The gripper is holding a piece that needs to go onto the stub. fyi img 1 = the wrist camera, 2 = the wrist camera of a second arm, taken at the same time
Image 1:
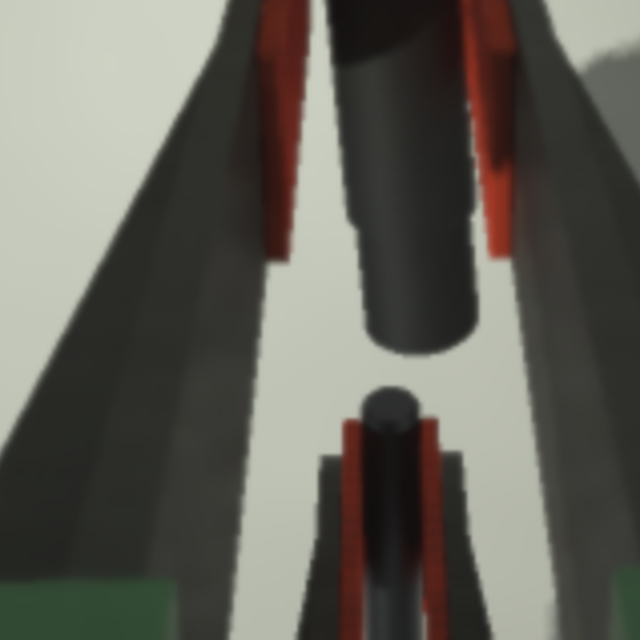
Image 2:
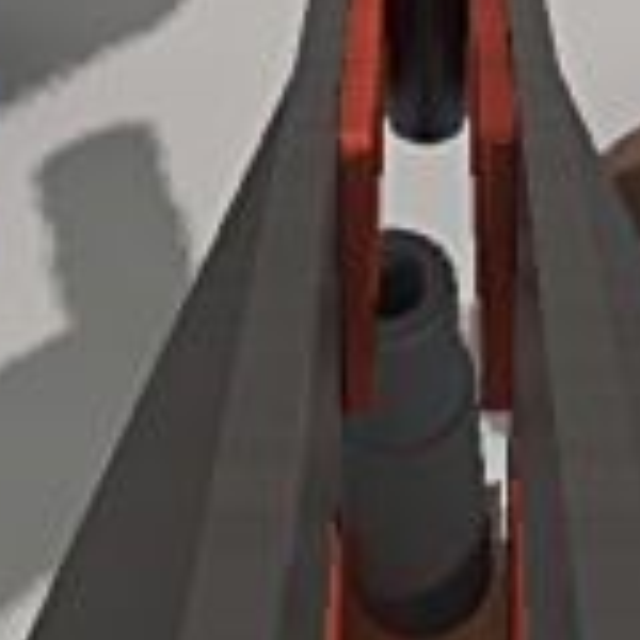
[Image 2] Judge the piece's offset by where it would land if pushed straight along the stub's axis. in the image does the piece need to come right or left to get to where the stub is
right
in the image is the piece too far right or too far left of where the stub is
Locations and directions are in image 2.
too far left
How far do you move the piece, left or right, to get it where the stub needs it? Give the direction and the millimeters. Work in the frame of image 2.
4 mm right
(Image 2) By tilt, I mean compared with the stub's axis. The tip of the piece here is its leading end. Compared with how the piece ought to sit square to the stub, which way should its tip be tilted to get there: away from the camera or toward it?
Away from the camera
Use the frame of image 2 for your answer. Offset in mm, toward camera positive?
4 mm
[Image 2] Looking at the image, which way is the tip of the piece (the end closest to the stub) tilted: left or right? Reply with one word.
left
